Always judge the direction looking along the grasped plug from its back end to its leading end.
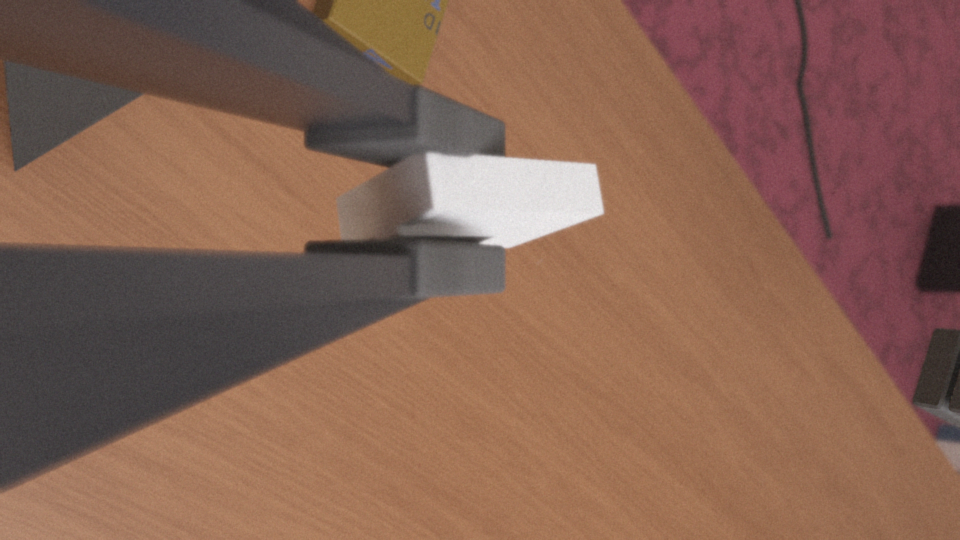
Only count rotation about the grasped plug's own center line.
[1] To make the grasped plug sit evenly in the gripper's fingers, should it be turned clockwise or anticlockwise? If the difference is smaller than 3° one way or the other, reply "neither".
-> Clockwise

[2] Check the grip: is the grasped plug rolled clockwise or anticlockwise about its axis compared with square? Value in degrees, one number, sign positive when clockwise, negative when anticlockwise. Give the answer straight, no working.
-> -12
